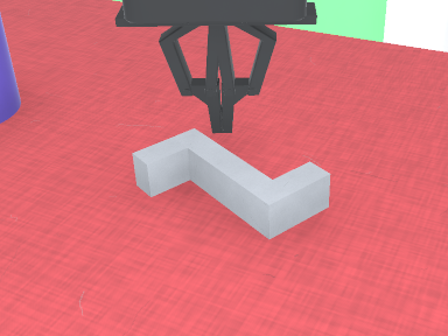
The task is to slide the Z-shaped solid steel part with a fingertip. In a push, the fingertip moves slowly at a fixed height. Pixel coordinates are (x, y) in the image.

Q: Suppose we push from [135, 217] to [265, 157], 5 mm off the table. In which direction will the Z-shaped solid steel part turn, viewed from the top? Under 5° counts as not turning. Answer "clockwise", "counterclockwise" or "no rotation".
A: clockwise
